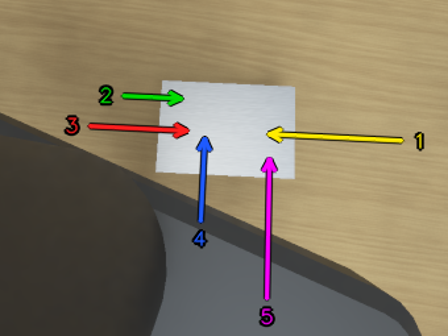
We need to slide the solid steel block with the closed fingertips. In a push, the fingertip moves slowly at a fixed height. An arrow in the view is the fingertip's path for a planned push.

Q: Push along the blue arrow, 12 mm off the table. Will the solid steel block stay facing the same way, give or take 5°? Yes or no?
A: No
